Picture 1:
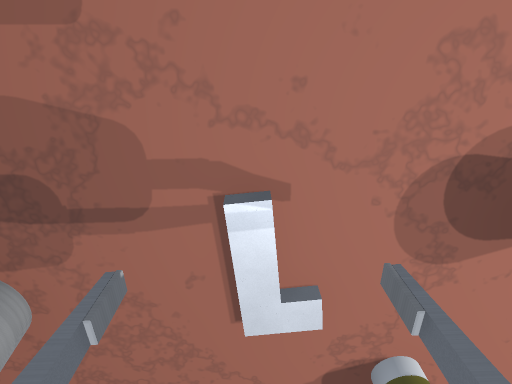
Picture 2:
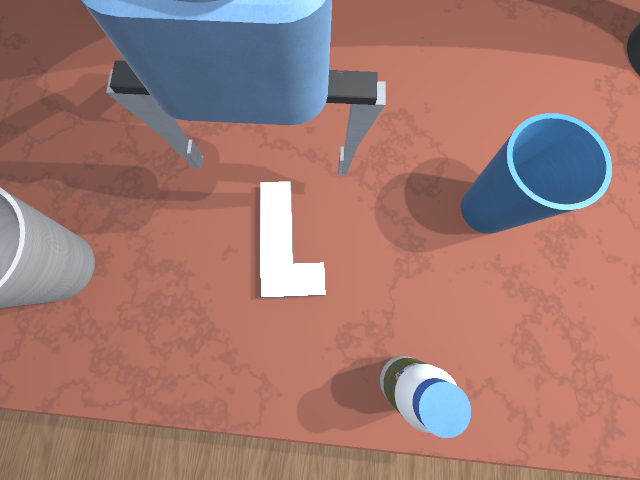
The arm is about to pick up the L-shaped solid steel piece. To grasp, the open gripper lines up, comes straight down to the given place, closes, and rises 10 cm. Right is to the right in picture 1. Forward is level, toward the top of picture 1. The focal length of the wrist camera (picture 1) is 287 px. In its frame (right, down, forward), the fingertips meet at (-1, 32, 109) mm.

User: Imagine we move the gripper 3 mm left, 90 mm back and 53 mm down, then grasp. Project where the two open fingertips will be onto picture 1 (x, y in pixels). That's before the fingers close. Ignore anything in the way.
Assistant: (176, 334) and (321, 329)

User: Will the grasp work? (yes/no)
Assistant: no

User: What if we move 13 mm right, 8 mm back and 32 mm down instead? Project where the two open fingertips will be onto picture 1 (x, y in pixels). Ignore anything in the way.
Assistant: (179, 249) and (376, 244)

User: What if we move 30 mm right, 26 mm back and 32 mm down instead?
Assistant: (218, 277) and (404, 272)

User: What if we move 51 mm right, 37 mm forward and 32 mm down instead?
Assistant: (258, 159) and (480, 154)

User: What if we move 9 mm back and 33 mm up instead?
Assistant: (84, 383) and (424, 372)
